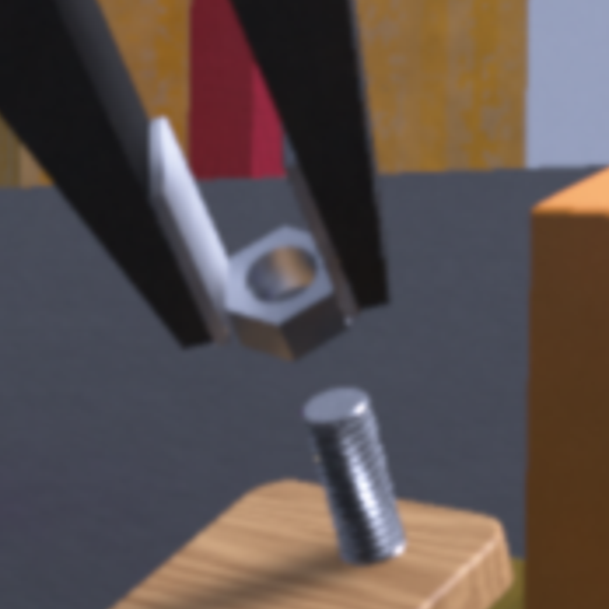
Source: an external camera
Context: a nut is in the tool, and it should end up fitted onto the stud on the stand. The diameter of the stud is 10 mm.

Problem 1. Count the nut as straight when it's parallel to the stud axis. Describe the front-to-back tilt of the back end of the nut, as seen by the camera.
Leaning toward the camera
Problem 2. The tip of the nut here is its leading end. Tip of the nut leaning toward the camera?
No
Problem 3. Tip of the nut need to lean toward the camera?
Yes
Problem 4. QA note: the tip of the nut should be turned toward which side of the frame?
Left
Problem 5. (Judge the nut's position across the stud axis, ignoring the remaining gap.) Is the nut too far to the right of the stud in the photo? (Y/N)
N
